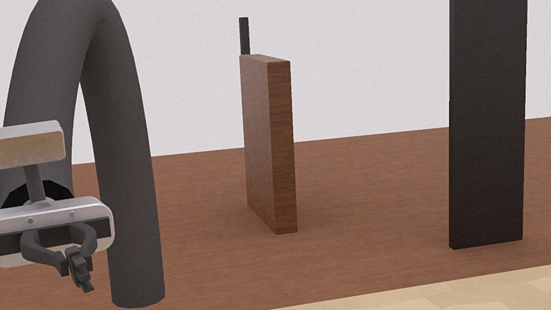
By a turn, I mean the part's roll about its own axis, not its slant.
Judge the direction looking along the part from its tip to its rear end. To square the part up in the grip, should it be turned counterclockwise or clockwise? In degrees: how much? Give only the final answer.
clockwise, 9°
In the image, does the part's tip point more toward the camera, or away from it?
toward
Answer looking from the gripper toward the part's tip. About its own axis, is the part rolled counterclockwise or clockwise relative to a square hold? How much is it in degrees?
clockwise, 9°
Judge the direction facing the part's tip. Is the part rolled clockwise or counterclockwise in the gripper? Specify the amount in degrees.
counterclockwise, 9°
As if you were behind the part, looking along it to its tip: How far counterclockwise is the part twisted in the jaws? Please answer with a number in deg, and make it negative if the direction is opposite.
-9
